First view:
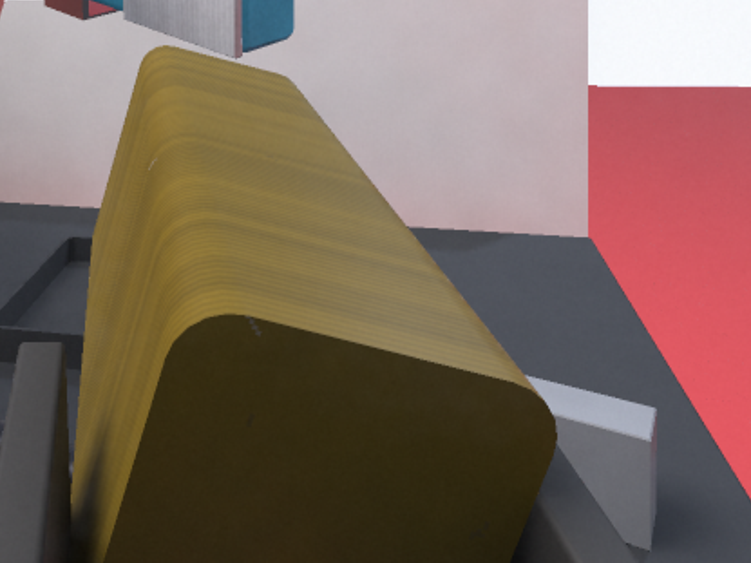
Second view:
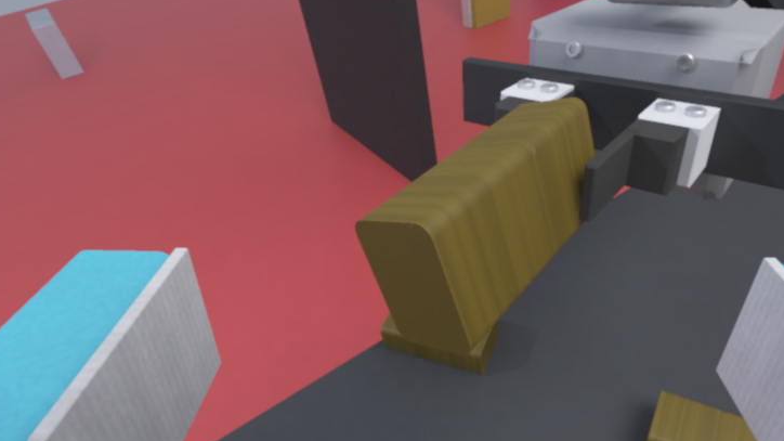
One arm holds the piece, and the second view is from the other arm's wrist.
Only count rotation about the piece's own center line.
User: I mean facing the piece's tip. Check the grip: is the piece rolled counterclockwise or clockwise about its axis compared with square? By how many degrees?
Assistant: 16 degrees counterclockwise
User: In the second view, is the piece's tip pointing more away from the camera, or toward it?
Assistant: Toward
